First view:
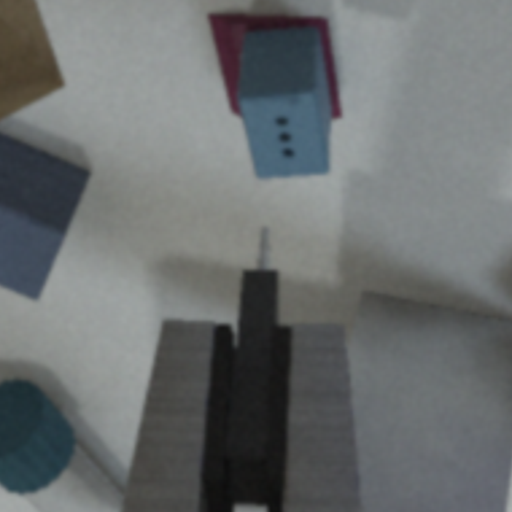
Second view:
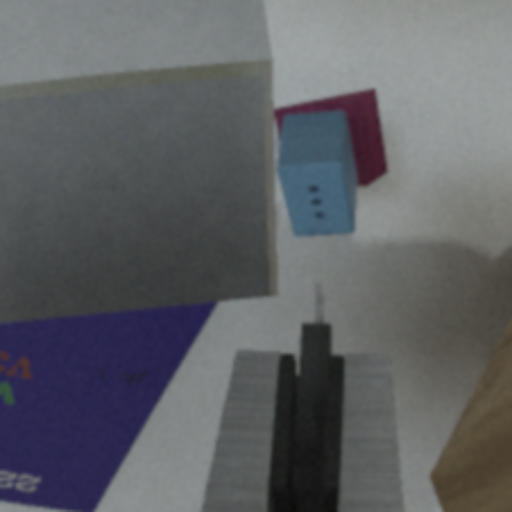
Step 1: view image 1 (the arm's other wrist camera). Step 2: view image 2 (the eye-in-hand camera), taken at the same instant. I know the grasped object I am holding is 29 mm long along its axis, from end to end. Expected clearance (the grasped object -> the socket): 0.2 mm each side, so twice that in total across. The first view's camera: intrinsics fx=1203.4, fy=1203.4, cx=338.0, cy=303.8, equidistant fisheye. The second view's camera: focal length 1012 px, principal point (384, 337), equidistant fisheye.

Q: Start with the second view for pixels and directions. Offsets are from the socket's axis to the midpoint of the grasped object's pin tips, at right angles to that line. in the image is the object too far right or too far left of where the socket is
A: too far right
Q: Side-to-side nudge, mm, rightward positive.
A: -1 mm
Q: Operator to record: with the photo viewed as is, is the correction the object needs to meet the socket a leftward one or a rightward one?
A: Leftward
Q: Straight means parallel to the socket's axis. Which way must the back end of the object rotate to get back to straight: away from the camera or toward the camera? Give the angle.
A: Toward the camera, 2°
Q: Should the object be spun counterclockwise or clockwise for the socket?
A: Counterclockwise
